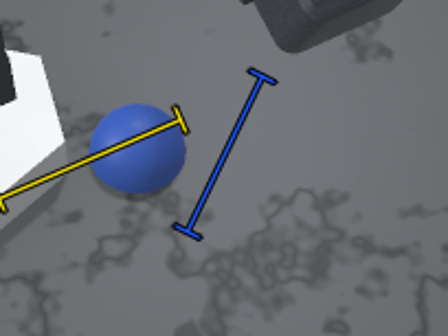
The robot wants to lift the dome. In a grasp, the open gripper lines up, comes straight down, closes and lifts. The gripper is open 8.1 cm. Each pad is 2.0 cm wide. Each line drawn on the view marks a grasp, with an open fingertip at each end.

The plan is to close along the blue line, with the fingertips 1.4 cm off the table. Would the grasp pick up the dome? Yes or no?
No
